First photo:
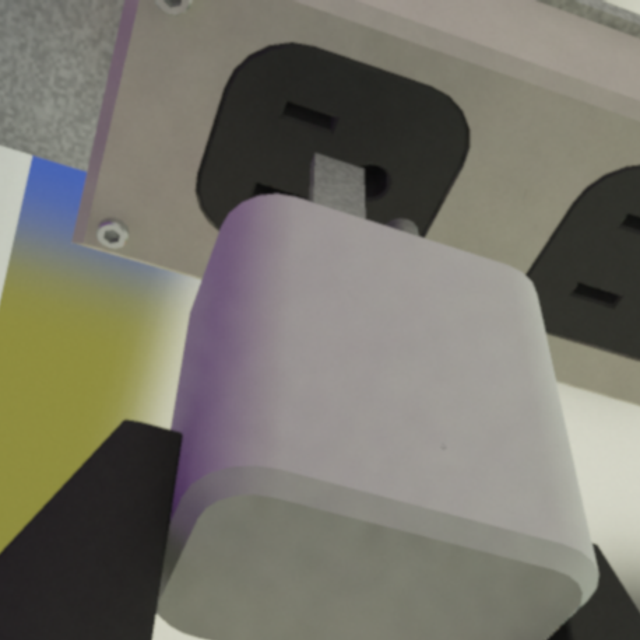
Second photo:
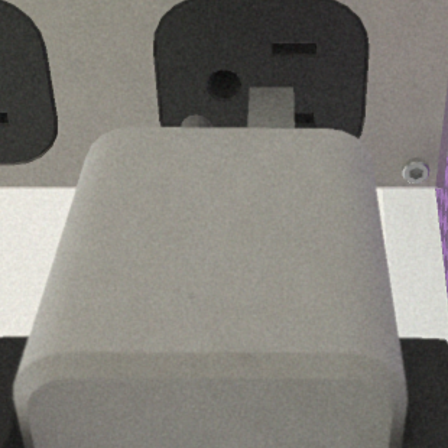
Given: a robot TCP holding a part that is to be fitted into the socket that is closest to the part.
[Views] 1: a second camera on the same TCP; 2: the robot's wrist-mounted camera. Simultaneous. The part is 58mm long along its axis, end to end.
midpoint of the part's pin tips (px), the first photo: (356, 218)
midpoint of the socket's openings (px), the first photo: (328, 169)
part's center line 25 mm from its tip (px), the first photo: (359, 350)
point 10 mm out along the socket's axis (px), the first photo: (328, 212)
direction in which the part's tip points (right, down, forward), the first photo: [0.06, -0.72, 0.69]
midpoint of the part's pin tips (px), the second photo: (236, 127)
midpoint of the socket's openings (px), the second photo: (261, 85)
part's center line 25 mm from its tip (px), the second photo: (228, 235)
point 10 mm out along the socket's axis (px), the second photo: (260, 119)
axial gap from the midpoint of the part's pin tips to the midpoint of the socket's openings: 11 mm
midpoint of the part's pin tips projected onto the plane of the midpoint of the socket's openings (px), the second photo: (239, 90)
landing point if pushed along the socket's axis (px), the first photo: (355, 172)
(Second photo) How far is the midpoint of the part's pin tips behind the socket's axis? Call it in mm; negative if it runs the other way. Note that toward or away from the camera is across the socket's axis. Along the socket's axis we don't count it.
1
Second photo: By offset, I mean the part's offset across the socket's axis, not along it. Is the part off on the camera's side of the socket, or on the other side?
the other side
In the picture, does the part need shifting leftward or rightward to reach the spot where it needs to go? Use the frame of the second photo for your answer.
It needs shifting rightward.
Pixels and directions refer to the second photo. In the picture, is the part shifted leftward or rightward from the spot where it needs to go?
It's shifted leftward.
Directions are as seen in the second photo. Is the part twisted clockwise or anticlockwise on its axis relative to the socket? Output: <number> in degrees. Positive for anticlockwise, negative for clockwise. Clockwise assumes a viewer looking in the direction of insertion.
-0.5
